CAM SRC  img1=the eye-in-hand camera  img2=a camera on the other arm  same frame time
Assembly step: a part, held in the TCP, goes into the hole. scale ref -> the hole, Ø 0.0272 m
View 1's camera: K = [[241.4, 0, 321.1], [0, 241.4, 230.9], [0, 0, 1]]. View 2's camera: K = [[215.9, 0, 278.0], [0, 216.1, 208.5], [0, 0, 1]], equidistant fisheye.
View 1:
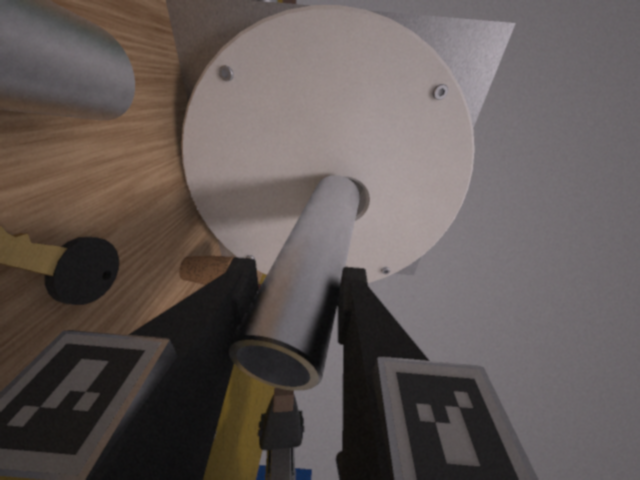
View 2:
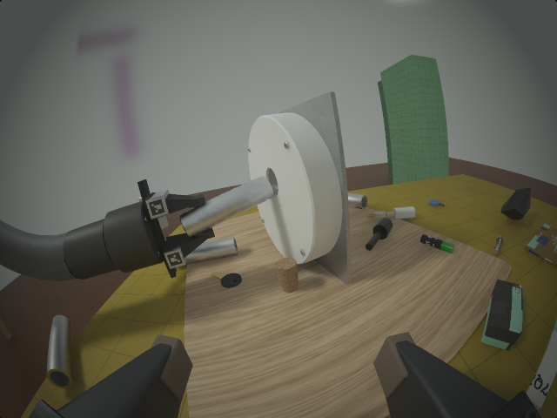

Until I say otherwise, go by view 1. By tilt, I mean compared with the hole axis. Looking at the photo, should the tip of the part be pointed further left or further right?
It should be pointed further left.
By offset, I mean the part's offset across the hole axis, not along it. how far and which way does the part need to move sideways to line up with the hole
3.5 mm right
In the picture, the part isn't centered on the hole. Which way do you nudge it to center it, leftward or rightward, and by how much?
Rightward, 3.5 mm
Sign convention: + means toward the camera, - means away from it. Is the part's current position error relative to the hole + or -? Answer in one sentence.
The error is +.
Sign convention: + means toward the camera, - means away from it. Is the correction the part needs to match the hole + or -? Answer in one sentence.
The correction is -.
